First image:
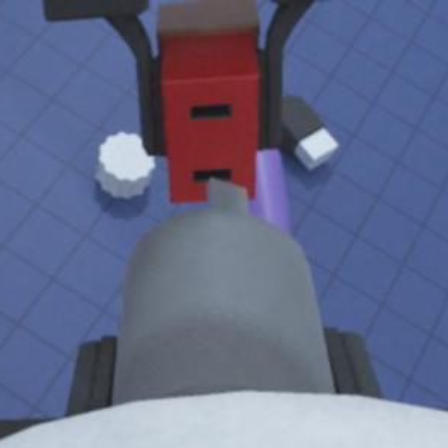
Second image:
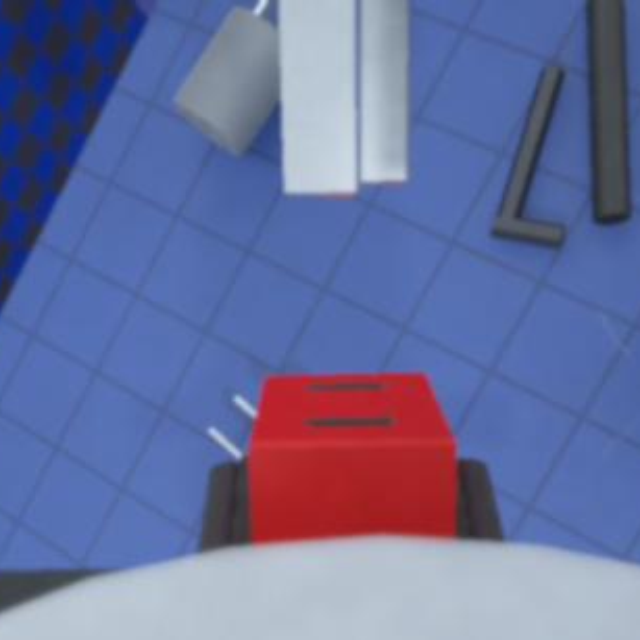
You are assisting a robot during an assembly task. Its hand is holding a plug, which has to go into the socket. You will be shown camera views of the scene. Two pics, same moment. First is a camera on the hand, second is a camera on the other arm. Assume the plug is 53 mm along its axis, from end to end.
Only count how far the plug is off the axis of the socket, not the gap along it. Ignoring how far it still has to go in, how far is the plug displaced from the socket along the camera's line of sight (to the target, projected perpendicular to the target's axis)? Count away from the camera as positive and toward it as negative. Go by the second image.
+3.4 mm

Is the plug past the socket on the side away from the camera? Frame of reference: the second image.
Yes

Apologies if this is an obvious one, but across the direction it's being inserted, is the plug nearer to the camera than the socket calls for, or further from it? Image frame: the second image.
further
